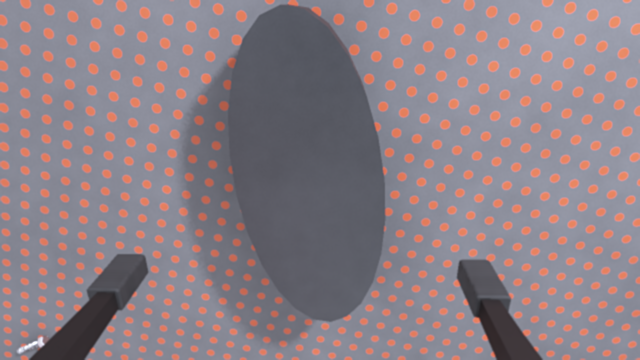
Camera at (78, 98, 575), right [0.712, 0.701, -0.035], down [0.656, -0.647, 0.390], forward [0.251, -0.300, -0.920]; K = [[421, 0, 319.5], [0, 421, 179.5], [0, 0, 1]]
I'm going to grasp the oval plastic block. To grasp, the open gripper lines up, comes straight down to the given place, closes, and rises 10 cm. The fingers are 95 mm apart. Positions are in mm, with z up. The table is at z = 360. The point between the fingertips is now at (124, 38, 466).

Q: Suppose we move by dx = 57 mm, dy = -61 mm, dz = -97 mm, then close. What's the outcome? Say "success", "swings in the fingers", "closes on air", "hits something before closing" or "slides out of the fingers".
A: slides out of the fingers

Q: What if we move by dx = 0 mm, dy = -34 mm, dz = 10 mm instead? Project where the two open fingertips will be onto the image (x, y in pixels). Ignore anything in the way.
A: (71, 345) and (376, 353)

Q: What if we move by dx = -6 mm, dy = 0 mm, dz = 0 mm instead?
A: (133, 251) and (446, 256)

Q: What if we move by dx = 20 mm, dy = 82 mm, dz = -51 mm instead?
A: (373, 88) and (632, 88)

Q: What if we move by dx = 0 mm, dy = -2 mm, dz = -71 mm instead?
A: (207, 179) and (413, 181)

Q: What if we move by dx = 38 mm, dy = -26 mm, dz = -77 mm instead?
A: (238, 252) and (422, 255)

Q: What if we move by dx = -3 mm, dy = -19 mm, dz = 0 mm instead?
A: (106, 292) and (404, 297)

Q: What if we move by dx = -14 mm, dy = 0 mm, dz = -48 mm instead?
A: (167, 174) and (402, 176)

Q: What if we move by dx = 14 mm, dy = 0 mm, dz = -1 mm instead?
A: (185, 289) and (485, 295)
